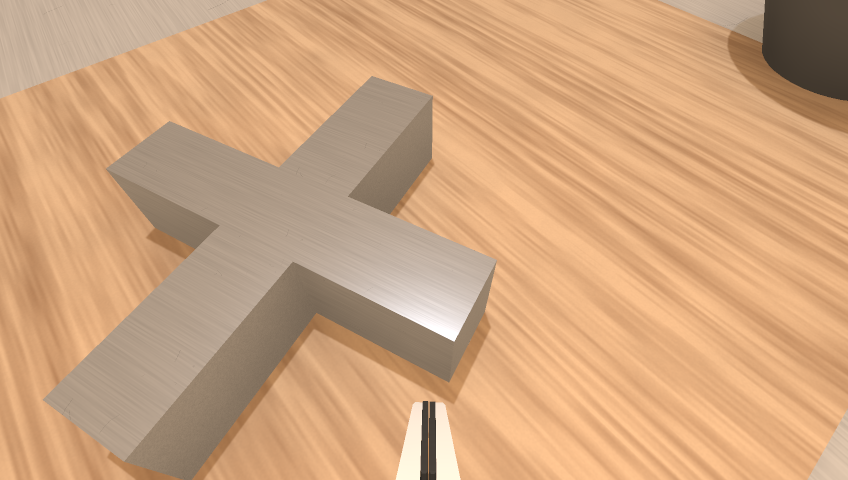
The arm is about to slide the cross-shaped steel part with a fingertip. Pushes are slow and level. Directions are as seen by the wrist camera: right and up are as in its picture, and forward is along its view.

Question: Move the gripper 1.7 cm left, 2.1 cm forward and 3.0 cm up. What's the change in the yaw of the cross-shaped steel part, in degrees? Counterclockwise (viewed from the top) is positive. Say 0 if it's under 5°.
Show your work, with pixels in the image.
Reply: The push goes from (428, 410) to (371, 286).
In the image, it goes mostly up.
The center of mass is at (297, 241).
The push's line passes right of the center of mass.
Pushing up, right of the center of mass, turns it counterclockwise.
Answer: 10

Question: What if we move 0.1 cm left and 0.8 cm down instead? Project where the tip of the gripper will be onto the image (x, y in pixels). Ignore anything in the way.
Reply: (425, 439)

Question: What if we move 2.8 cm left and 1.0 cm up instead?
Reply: (320, 369)

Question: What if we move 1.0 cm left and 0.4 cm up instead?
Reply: (389, 393)
